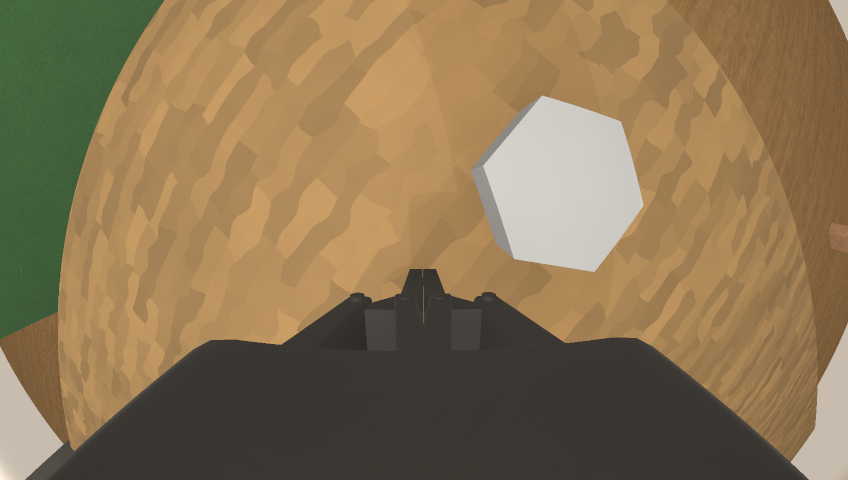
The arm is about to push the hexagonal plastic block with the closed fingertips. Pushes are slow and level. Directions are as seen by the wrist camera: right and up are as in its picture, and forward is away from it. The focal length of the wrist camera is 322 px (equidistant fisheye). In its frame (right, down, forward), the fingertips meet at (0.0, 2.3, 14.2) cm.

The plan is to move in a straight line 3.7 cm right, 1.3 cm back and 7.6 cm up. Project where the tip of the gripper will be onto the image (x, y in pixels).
(509, 117)

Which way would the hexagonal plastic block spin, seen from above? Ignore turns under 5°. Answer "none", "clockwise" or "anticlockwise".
clockwise
